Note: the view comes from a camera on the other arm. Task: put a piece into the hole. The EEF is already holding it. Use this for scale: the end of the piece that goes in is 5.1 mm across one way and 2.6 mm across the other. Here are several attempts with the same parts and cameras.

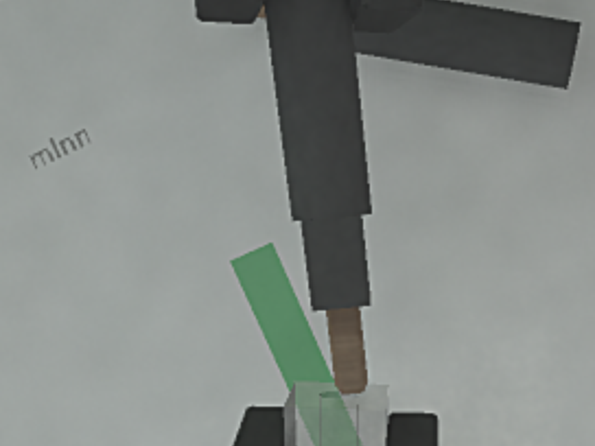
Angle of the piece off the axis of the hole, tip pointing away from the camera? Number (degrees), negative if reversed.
-5

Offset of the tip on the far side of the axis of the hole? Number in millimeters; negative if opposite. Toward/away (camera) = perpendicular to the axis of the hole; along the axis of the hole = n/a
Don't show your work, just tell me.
0.1
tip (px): (352,392)

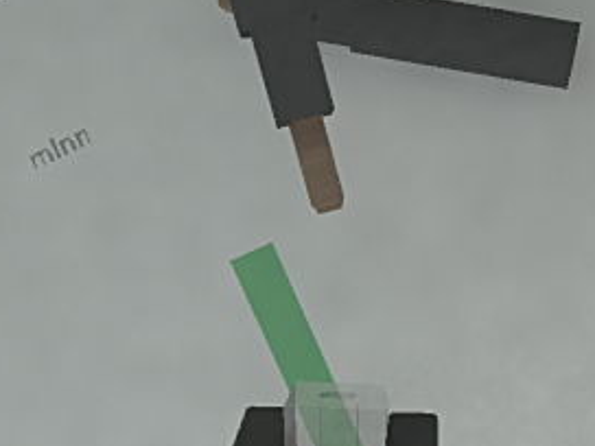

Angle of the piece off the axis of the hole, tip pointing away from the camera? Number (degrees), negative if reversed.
-6

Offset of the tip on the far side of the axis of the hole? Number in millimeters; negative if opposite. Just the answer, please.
8.2
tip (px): (330,211)
